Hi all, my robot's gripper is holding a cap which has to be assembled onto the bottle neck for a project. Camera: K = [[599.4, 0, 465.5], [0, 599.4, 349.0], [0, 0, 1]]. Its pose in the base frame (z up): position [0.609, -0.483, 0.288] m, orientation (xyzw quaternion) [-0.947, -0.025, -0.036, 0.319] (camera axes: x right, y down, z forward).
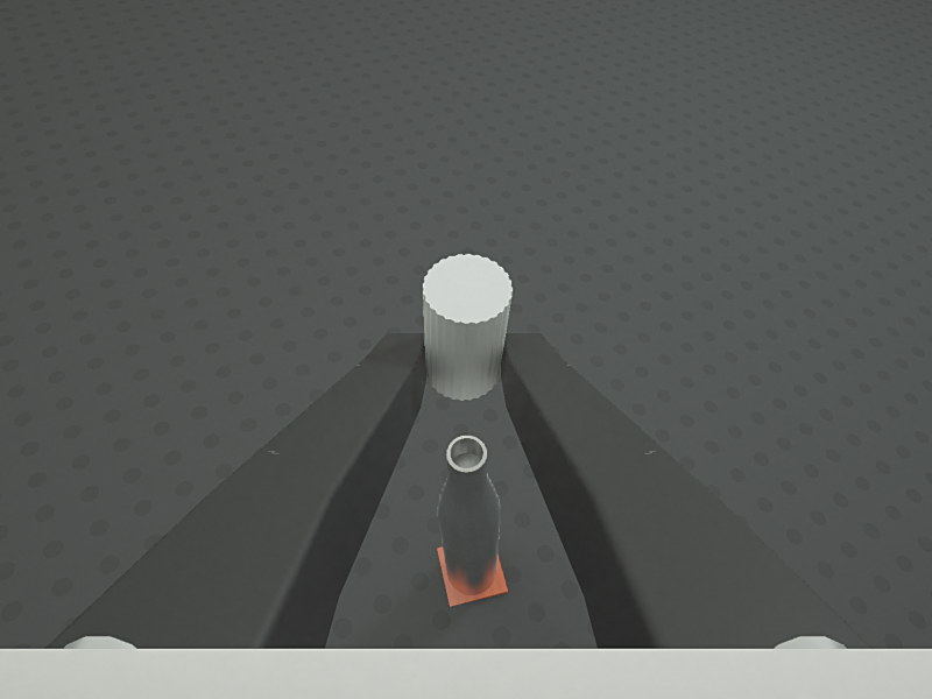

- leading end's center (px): [462, 368]
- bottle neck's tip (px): [466, 452]
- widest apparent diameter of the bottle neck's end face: 41 px
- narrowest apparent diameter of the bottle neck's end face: 37 px
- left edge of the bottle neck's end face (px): [446, 453]
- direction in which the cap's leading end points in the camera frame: [-0.04, 0.56, 0.83]
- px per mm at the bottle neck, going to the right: 3.3
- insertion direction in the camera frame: [0.02, 0.58, 0.81]
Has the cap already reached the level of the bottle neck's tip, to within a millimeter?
no
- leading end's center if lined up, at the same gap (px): [463, 370]
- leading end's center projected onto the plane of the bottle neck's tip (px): [466, 450]
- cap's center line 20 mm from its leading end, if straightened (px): [460, 316]
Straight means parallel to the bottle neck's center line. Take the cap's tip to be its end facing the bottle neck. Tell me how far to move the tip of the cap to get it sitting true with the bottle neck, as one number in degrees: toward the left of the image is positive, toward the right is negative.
-3°
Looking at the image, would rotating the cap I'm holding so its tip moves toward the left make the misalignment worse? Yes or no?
Yes
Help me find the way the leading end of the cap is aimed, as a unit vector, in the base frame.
[0.04, 0.06, -1.00]
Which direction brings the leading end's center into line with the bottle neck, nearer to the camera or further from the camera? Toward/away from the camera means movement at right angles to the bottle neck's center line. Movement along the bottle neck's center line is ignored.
nearer
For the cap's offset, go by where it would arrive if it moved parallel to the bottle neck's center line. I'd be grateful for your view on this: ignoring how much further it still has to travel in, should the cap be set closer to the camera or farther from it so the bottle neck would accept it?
closer
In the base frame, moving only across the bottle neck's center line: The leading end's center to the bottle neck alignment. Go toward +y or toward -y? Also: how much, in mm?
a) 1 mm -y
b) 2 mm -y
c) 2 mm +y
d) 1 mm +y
a
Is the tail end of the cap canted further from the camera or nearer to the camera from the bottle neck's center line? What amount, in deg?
2 degrees nearer
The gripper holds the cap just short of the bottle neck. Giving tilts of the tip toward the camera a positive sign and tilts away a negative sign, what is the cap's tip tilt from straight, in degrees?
-2°
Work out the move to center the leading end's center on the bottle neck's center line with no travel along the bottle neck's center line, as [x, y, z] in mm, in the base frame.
[0.2, -0.8, 0.0]
